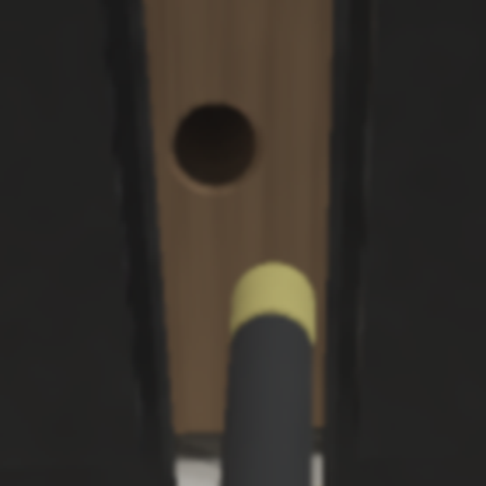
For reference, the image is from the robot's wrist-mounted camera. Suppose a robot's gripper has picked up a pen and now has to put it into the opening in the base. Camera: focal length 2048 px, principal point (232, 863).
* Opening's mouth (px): (215, 147)
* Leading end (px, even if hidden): (273, 298)
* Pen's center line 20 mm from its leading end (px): (269, 390)
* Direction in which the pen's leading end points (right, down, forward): [0.03, -0.65, 0.76]
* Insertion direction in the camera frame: [-0.08, -0.63, 0.77]
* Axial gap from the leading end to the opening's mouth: 42 mm
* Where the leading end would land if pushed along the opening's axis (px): (239, 152)
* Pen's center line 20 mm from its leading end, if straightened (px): (293, 384)
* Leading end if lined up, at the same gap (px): (245, 292)

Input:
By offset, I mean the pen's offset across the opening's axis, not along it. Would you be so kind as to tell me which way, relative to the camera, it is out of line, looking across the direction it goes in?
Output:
Away from the camera

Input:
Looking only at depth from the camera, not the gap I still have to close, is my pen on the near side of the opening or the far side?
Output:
It's on the far side.

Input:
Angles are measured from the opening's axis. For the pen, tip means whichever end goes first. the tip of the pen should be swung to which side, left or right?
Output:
left

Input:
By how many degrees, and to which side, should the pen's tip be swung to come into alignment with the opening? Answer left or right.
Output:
6.8 degrees, left
